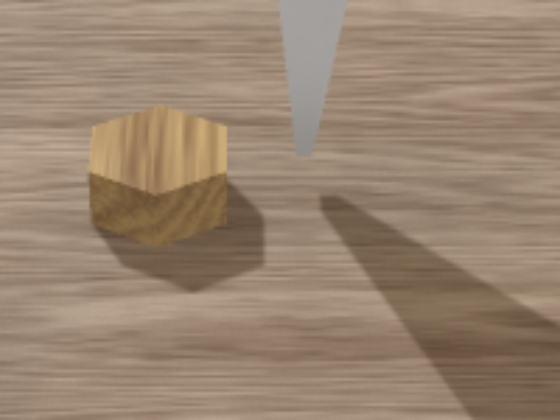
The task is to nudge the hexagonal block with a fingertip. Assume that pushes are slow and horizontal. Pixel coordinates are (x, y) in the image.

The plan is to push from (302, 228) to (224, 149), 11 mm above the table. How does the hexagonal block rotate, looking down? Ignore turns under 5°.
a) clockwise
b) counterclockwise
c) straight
b
